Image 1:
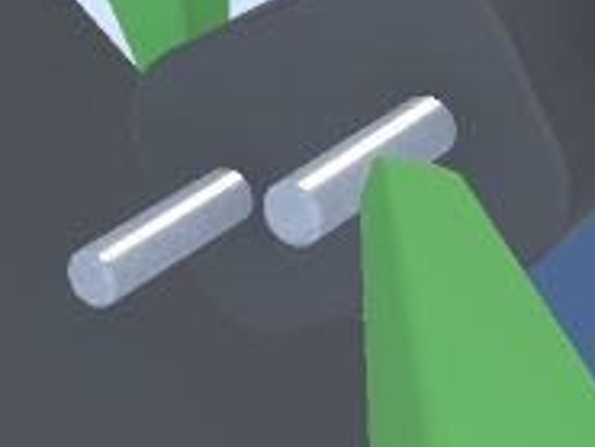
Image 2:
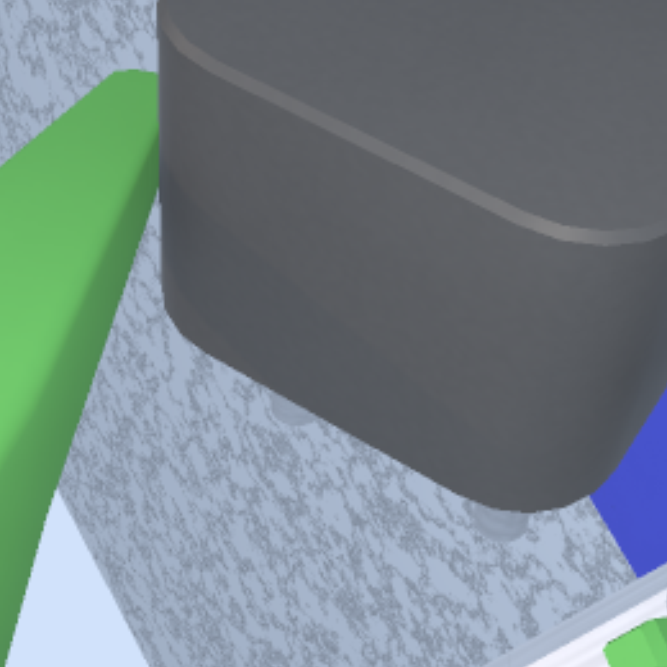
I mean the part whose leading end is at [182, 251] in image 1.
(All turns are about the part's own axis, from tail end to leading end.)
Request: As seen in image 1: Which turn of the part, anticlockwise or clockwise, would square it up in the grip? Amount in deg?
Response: clockwise, 24°
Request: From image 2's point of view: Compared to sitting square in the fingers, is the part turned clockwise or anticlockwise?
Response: clockwise
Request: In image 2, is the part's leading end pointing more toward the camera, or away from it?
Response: away
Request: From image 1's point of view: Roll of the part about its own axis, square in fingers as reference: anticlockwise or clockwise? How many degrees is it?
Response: anticlockwise, 24°
